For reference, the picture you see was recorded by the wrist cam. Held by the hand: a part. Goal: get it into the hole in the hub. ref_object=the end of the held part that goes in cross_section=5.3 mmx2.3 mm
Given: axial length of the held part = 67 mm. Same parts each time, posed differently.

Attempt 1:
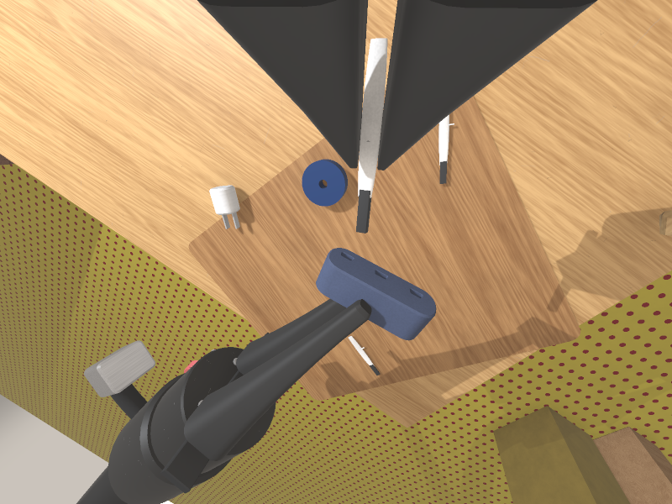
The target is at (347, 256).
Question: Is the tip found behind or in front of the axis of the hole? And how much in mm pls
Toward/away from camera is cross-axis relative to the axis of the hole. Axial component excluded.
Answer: behind, 4.6 mm

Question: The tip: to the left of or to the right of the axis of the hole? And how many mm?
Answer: right, 0.9 mm
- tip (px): (361, 231)
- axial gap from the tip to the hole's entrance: 11.6 mm

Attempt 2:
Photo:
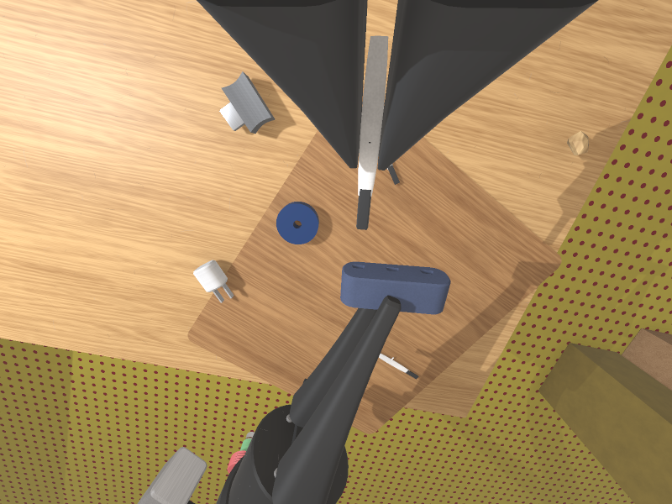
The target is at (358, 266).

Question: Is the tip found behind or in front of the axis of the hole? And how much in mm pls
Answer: in front, 3.8 mm
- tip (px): (362, 228)
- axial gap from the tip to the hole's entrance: 21.6 mm

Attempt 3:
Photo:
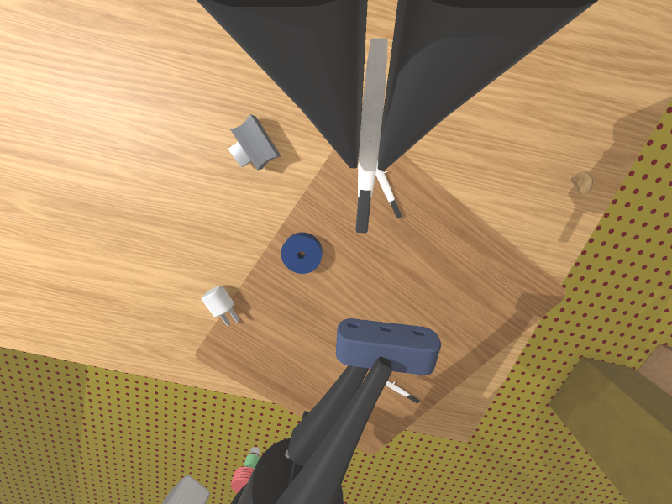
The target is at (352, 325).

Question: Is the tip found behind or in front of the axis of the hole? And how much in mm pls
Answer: 0.0 mm

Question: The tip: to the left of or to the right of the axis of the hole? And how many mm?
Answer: 0.0 mm
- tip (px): (361, 231)
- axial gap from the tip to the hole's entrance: 51.9 mm

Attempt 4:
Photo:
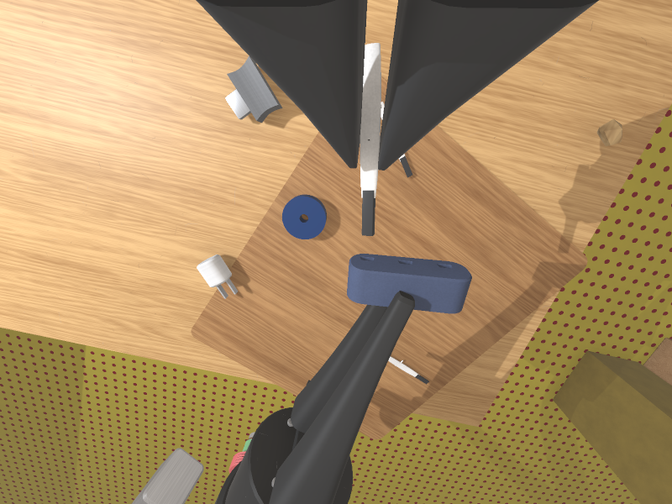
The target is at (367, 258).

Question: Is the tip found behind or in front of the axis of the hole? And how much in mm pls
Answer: in front, 3.0 mm

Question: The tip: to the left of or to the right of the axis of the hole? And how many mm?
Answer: left, 0.8 mm
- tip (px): (367, 235)
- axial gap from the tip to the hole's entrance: 12.4 mm

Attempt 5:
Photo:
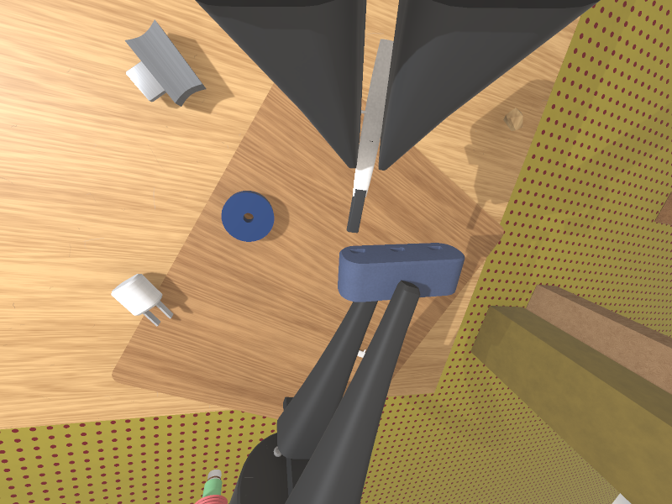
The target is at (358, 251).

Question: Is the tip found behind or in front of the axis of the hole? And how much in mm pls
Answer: behind, 10.8 mm

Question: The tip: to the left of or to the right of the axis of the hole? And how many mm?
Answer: left, 2.9 mm
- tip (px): (352, 231)
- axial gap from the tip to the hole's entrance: 3.9 mm

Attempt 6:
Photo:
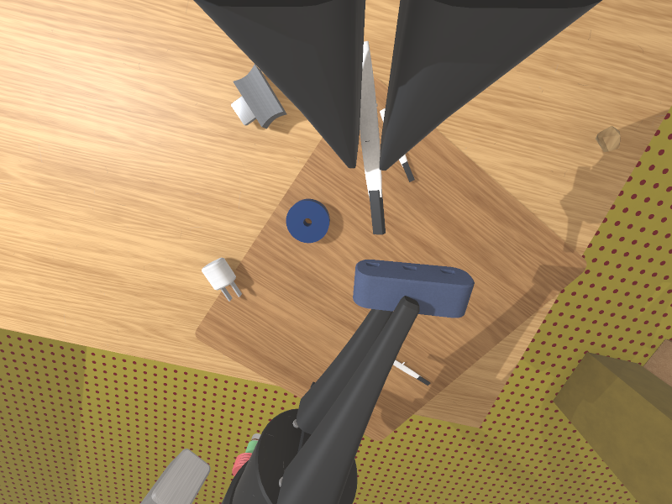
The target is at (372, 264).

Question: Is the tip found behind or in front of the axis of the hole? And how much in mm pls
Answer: in front, 3.7 mm

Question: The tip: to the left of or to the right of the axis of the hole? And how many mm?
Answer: right, 1.1 mm
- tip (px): (378, 233)
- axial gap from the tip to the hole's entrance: 16.8 mm

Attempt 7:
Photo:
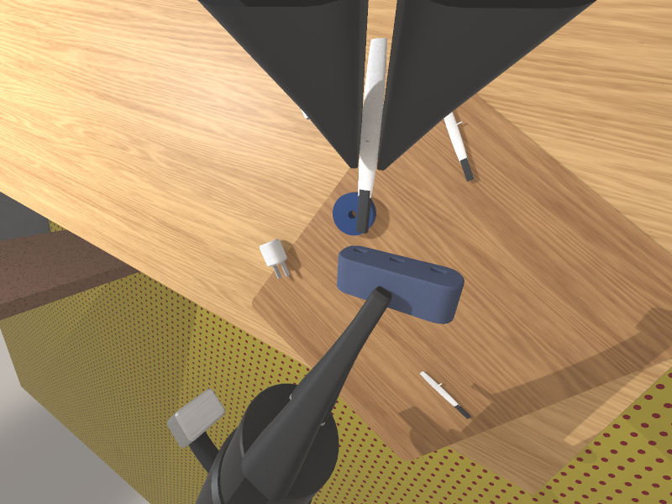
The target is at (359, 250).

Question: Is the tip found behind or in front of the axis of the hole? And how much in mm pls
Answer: 0.0 mm

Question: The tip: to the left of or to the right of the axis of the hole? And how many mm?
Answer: 0.0 mm
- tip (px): (361, 231)
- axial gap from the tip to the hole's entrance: 9.0 mm

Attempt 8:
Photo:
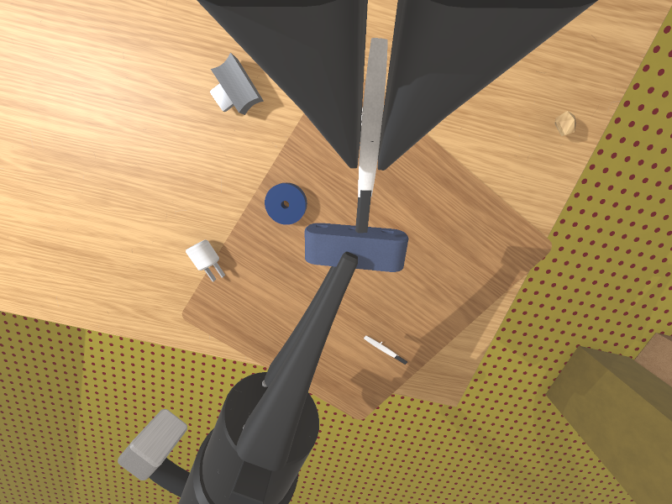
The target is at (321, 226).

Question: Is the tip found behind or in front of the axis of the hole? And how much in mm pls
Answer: in front, 20.3 mm

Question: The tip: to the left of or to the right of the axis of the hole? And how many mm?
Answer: right, 19.0 mm
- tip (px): (361, 231)
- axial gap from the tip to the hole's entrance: 5.9 mm
